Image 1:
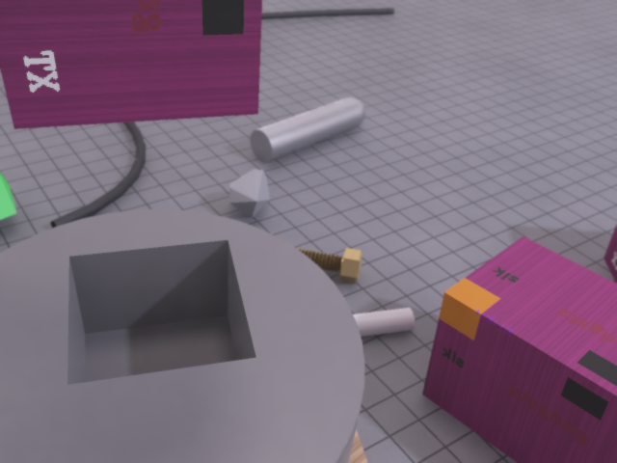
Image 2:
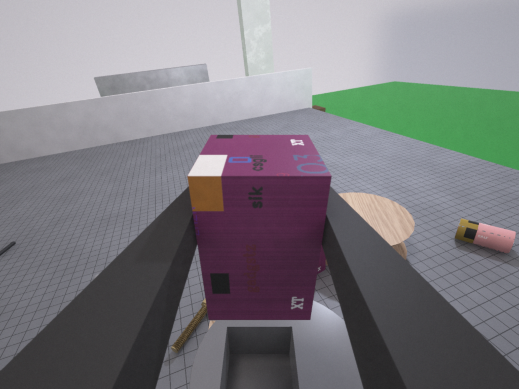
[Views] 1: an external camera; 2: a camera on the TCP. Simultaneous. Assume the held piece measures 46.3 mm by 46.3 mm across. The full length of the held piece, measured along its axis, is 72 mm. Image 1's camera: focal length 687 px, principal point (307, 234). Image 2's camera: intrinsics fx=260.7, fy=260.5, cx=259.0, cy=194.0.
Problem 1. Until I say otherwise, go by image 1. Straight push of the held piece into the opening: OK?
Yes. It's lined up and straight, so slide it straight in.
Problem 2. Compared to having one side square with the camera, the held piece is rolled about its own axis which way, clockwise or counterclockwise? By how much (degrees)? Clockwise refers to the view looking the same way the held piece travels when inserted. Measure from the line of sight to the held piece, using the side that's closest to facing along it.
1 deg counterclockwise
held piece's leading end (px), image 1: (134, 65)
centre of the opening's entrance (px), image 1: (157, 303)
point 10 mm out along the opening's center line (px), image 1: (154, 279)
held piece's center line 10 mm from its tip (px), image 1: (130, 21)
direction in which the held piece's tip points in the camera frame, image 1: [-0.08, 0.76, 0.65]
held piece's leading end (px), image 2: (259, 280)
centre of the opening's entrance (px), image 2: (259, 360)
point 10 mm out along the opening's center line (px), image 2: (259, 351)
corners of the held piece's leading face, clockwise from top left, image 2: (221, 251), (297, 251), (310, 320), (208, 320)
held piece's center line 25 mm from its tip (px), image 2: (259, 244)
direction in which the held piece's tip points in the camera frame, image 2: [0.00, 0.87, 0.49]
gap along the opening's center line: 75.6 mm
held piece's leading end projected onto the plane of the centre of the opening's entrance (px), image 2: (259, 360)
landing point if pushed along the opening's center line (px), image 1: (156, 303)
